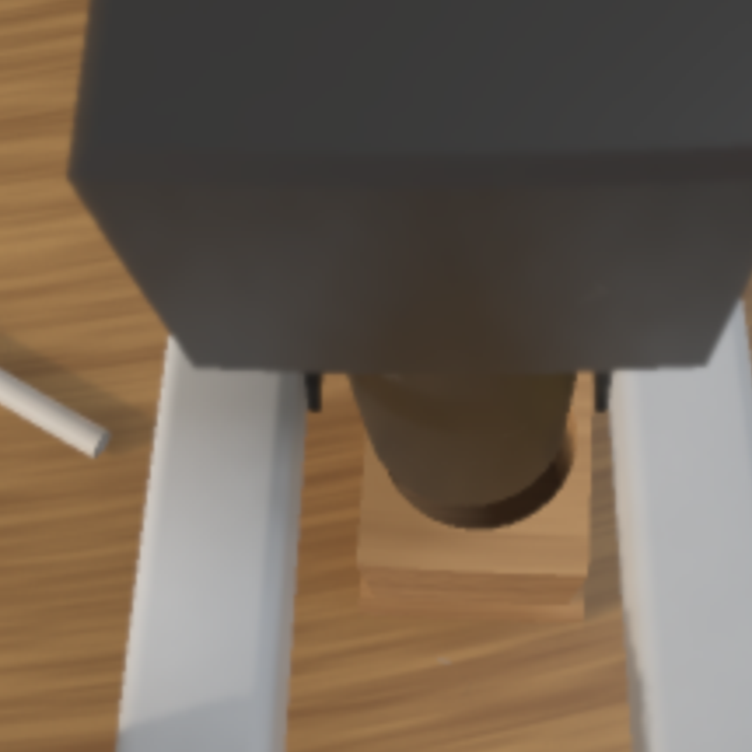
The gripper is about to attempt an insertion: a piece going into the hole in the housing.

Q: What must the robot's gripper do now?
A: Turn the piece 3° clockwise, as seen from its top. Shift the piece 1 mm right. Then slide it straight in.
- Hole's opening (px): (478, 437)
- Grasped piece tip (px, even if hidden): (466, 412)
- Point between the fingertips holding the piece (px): (458, 182)
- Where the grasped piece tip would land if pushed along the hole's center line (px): (466, 441)
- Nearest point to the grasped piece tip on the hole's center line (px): (479, 407)
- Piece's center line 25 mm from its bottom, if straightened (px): (466, 351)
